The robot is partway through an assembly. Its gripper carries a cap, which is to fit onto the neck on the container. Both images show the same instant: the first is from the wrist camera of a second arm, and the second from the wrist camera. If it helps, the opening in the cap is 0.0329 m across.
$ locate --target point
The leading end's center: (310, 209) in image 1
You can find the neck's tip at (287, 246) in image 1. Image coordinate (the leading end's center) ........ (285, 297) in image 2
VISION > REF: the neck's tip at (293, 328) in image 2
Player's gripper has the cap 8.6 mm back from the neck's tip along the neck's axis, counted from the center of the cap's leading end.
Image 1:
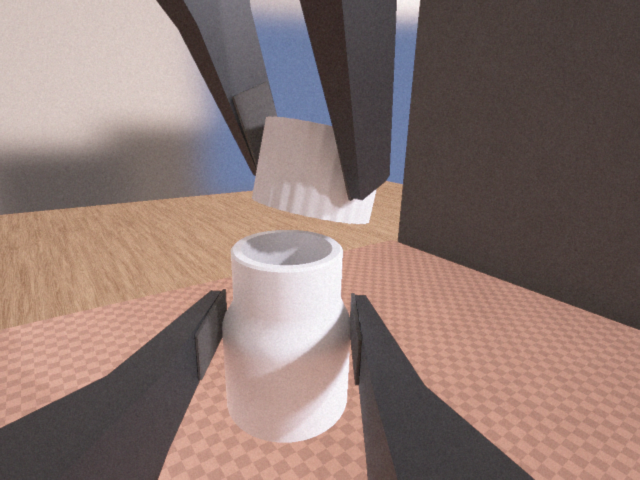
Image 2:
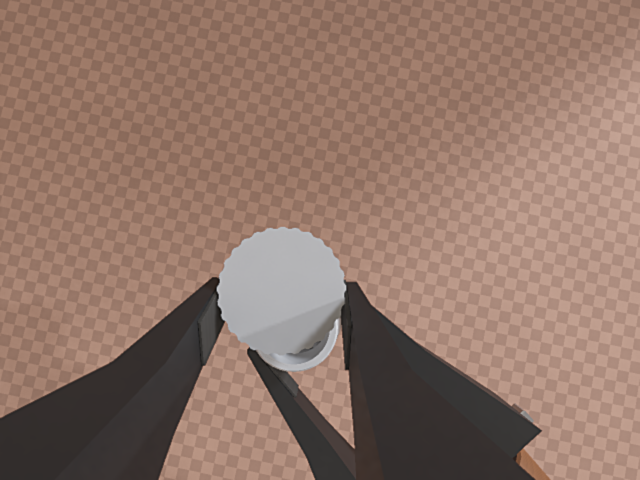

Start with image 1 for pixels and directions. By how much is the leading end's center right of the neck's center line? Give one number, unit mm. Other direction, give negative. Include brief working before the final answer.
Leading end at (310, 209), neck at (287, 246)
Gap along the axis ≈ 8.6 mm
Pushed straight on, it lands at (310, 235)
Its miss has a component of 23.0 px right
Scale that way ≈ 3.28 px/mm
Offset = 23.0 / 3.28 = 7.0 mm
Answer: 7.0
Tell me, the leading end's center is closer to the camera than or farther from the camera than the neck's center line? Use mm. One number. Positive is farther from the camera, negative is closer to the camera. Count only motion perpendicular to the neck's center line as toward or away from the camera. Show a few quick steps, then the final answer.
Image 1: leading end at (310, 209), neck at (287, 246)
Image 2: leading end at (285, 297), neck at (293, 328)
Let g be the gap along the axis, d the offset away from image 1's camera, and s the offset to the right in image 1
s ≈ 7.0 mm
In image 1 it looks 11.7 mm out along the axis: 0.93 g + 0.36 d - 0.01 s = 11.7
In image 2 it looks -5.3 mm across the axis (right is positive): -0.86 d + 0.52 s = -5.3
Solving: g = 8.6 mm, d = 10.4 mm
Answer: 10.4
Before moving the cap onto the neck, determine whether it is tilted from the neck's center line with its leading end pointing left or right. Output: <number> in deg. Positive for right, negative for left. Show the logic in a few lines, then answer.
Leading end at (310, 209)
20 mm back along its center line: (324, 144)
If it were straight, that would be at (312, 143)
The difference has a component of 12.4 px right
At about 3.34 px/mm, that's 12.4 / 3.34 = 3.7 mm
Its tail end leans asin(3.7 / 20) = 11° that way, so its leading end points left
Answer: -11
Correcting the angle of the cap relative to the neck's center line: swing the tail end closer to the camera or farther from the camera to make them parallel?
Closer
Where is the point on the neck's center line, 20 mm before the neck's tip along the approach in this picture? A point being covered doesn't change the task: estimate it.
(287, 179)
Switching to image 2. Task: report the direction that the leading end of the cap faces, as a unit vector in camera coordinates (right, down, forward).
[-0.05, 0.27, 0.96]
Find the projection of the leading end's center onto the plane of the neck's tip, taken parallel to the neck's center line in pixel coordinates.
(287, 294)
